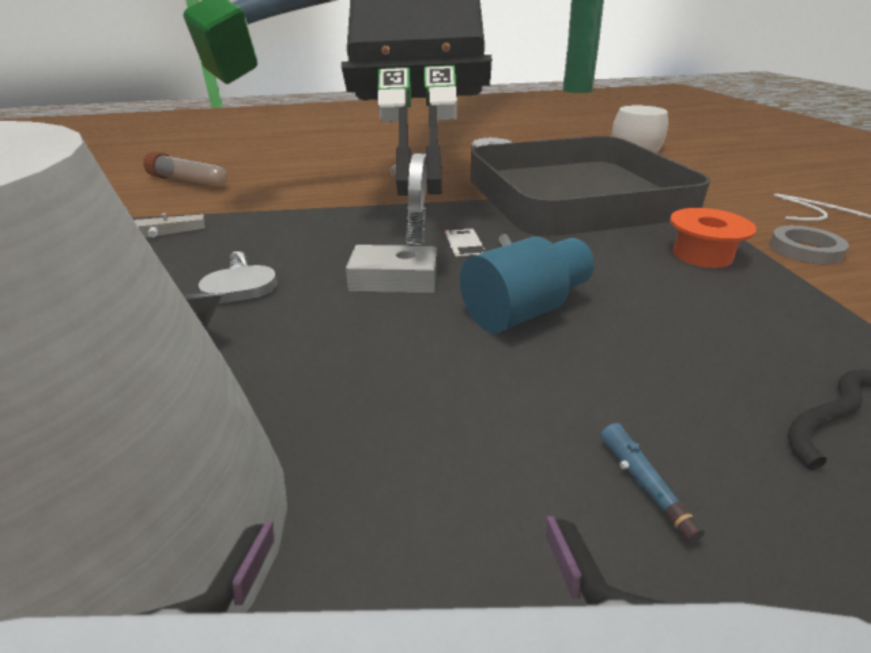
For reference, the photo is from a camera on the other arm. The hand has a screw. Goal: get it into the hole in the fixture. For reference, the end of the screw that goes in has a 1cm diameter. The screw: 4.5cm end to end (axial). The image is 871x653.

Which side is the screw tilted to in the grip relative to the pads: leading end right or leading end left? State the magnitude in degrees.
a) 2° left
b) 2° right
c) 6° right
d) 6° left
d
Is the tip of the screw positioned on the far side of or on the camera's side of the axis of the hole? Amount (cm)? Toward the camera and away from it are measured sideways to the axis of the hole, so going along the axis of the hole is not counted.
0.20 cm to the far side
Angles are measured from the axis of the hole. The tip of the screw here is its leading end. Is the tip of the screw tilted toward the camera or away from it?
toward
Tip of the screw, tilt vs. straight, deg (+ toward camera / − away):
8°
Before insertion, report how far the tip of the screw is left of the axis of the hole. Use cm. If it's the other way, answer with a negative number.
-0.52
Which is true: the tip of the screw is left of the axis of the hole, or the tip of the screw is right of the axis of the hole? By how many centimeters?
0.52 cm right
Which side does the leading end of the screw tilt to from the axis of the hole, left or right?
left
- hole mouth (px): [405, 253]
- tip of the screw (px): [414, 242]
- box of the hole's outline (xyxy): [395, 249, 415, 258]
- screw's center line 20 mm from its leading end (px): [416, 205]
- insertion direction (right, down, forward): [0.01, 0.83, 0.56]
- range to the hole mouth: 28.0 cm
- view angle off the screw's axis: 74°
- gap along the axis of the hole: 0.59 cm
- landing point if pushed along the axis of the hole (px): [415, 252]
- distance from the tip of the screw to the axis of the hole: 0.55 cm
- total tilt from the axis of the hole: 10°
